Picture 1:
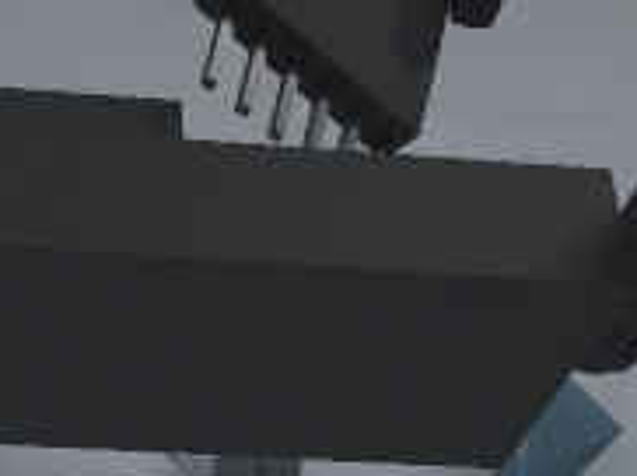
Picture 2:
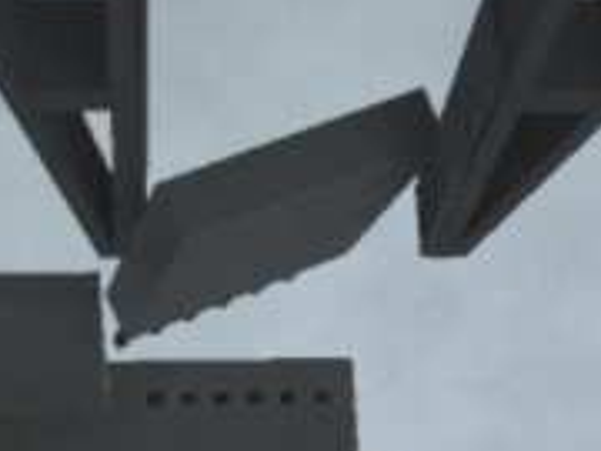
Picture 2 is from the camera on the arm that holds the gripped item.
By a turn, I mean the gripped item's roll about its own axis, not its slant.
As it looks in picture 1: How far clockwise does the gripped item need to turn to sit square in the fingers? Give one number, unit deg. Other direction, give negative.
-26
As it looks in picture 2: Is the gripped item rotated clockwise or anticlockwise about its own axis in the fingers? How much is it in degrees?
26 deg anticlockwise
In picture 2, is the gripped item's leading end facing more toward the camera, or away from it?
Away
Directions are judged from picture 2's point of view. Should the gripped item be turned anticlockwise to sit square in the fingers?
No
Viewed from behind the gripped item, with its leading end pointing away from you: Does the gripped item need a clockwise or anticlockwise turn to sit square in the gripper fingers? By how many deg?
26 deg clockwise
